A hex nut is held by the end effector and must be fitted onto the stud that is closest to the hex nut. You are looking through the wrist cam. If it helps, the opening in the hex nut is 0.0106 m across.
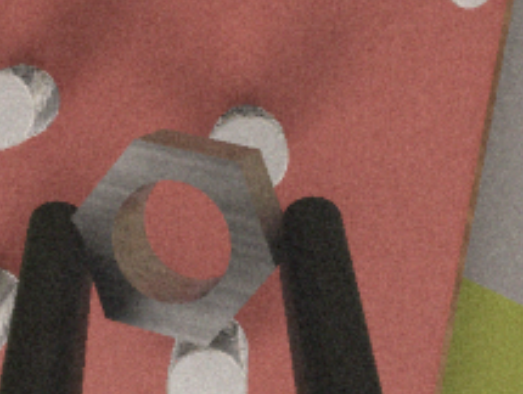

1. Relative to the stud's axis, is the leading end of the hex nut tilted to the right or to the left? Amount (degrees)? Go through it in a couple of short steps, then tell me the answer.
Leading end at [198, 222]
10 mm back along its center line: [164, 246]
If it were straight, that would be at [192, 244]
The difference has a component of 27.9 px to the left
At about 11.99 px/mm, that's 27.9 / 11.99 = 2.3 mm
Its back end leans asin(2.3 / 10) = 13° that way, so its leading end points to the right
Final answer: 13° right

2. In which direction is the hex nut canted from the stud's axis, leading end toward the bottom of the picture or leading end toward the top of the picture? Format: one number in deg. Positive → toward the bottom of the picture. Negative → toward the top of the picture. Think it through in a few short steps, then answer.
Leading end at [198, 222]
10 mm back along its center line: [164, 246]
If it were straight, that would be at [192, 244]
The difference has a component of 2.4 px toward the bottom of the picture
At about 11.95 px/mm, that's 2.4 / 11.95 = 0.2 mm
Its back end leans asin(0.2 / 10) = 1° that way, so its leading end points toward the top of the picture
Final answer: -1

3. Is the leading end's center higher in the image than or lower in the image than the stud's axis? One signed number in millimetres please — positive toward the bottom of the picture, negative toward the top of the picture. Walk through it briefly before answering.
Leading end at [198, 222], stud at [247, 156]
Gap along the axis ≈ 28.1 mm
Pushed straight on, it lands at [209, 178]
Its miss has a component of 22.8 px toward the bottom of the picture
Scale that way ≈ 8.38 px/mm
Offset = 22.8 / 8.38 = 2.7 mm
Final answer: 2.7

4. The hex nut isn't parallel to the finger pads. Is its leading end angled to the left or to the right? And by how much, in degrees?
17° right
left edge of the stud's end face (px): [207, 156]
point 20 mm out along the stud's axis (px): [247, 181]
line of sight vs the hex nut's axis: 20°
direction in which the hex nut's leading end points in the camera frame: [0.32, -0.04, 0.95]
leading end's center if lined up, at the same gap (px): [247, 194]
